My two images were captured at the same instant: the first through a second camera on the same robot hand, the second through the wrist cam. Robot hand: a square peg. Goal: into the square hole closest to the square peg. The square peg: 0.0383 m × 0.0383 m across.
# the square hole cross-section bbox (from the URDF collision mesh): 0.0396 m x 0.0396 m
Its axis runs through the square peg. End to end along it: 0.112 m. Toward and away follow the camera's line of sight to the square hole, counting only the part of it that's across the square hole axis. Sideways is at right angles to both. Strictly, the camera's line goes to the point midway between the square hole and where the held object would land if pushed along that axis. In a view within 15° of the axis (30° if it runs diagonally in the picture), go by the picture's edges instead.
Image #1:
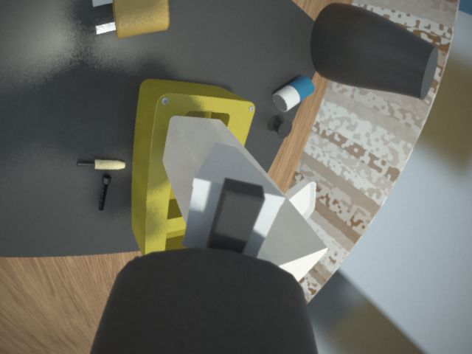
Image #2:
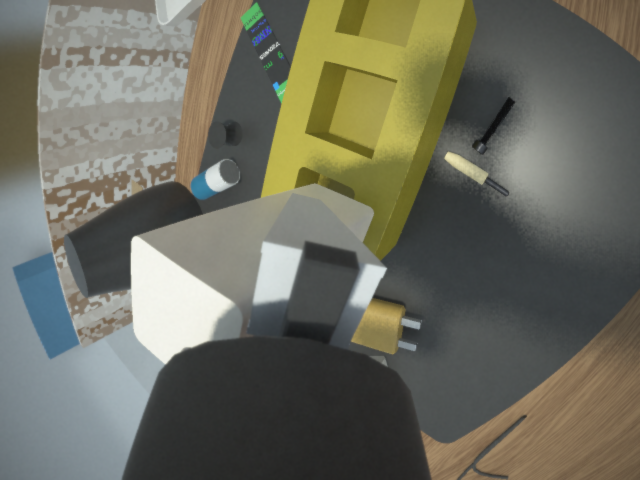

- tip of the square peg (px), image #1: (191, 141)
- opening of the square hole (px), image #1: (204, 135)
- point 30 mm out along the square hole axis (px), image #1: (223, 152)
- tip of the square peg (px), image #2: (331, 227)
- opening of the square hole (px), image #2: (318, 207)
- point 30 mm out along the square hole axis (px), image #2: (288, 219)
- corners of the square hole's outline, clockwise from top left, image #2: (300, 164), (356, 190), (336, 249), (286, 221)
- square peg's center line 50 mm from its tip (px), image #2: (287, 255)
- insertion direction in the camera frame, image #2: [0.51, -0.30, 0.81]
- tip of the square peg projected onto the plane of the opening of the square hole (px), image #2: (342, 220)
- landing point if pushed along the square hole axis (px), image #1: (184, 134)
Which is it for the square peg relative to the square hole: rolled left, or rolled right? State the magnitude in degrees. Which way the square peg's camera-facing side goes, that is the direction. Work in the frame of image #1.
0°
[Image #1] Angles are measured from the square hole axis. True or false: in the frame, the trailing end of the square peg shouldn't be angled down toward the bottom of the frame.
True
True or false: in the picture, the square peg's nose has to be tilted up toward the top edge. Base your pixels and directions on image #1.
False
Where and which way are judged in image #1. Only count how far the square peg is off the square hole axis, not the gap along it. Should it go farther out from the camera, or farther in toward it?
Farther out from the camera, 14 mm.
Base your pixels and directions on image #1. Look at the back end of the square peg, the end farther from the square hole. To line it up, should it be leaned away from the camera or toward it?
Away
